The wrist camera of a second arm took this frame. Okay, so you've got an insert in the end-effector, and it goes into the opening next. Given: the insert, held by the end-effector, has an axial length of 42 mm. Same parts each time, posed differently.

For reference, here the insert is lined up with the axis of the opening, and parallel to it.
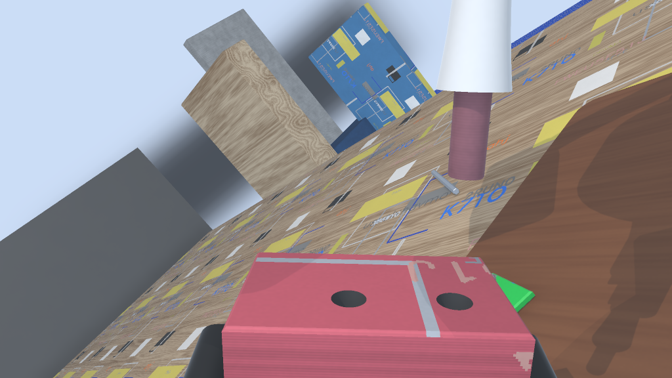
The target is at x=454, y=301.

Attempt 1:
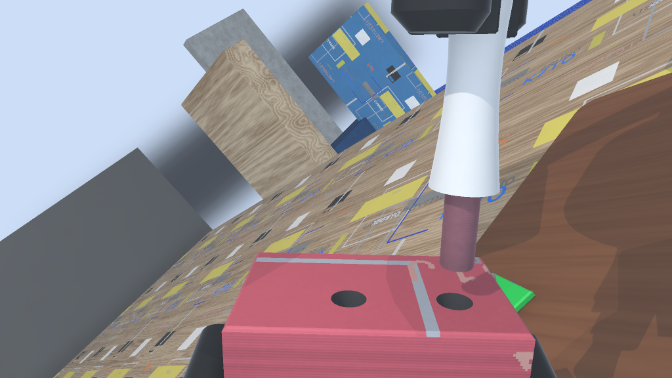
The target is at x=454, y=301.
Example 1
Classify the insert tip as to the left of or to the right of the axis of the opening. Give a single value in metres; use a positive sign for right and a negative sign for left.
-0.0002
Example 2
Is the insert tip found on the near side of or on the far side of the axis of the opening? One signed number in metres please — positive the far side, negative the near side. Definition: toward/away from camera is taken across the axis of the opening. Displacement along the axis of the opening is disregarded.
0.0001

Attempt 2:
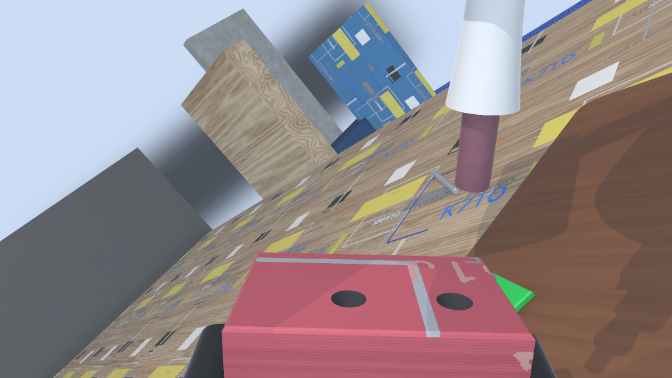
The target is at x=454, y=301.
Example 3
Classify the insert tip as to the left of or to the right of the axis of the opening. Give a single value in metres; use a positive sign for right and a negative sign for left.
0.0009
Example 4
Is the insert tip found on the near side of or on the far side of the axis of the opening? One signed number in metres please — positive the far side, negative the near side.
0.0028

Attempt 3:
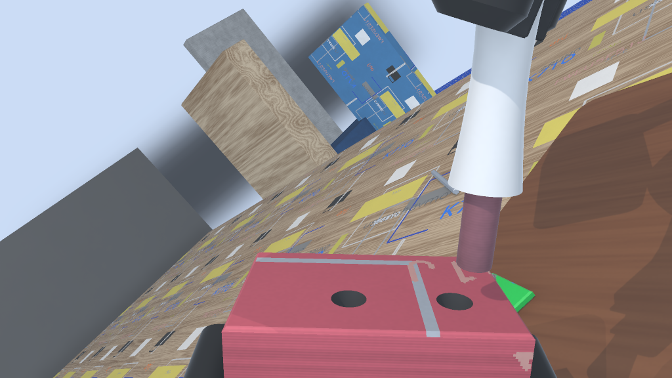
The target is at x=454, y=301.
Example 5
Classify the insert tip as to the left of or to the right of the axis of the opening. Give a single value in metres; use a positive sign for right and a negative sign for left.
0.0021
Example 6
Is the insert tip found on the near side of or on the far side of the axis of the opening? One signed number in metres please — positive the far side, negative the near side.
-0.0012

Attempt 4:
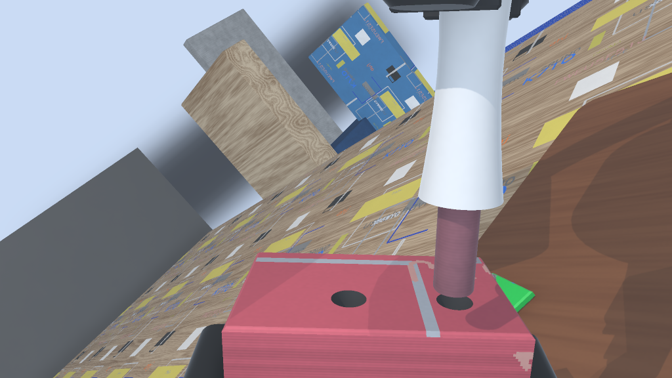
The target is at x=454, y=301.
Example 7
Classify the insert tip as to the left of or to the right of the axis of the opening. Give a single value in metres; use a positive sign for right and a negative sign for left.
-0.0003
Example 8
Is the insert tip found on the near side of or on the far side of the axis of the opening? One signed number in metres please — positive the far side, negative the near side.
-0.0108

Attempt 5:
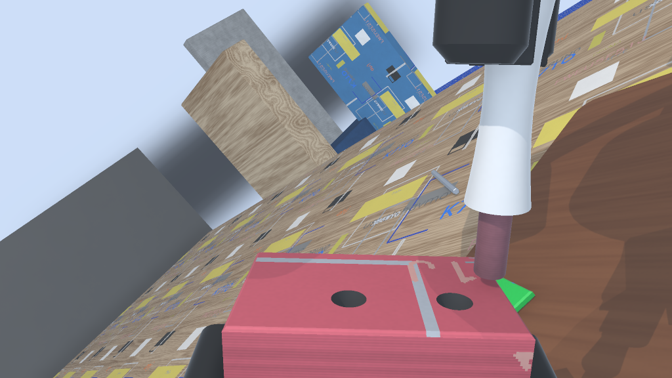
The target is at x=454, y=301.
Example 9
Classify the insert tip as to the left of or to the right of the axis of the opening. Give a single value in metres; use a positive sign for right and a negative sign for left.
0.0046
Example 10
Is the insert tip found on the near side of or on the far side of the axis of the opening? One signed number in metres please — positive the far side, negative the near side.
0.0072

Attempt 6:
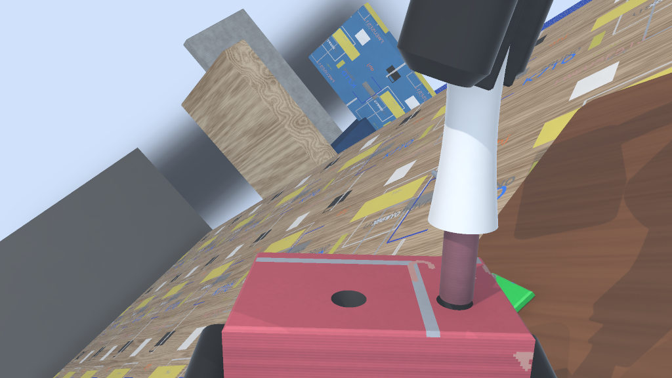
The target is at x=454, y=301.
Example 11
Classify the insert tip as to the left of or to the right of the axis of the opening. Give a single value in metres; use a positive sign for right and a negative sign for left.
0.0001
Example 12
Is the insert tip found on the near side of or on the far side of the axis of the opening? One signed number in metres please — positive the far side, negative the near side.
-0.0001

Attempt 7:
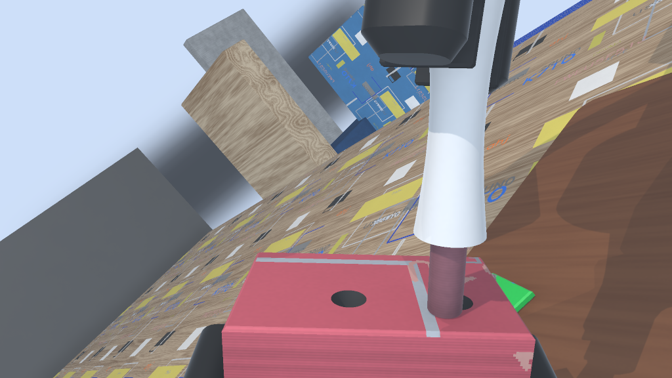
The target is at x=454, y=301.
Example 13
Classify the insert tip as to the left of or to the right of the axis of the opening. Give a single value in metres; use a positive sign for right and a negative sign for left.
-0.0013
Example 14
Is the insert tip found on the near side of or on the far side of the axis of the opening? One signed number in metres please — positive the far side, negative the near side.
-0.0034
